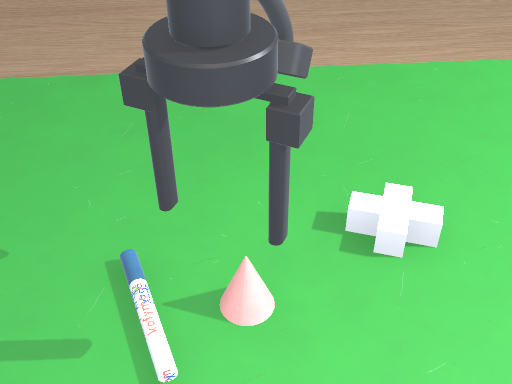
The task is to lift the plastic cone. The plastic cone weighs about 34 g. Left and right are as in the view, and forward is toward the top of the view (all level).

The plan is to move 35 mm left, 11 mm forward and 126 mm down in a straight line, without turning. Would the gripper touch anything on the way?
Yes.
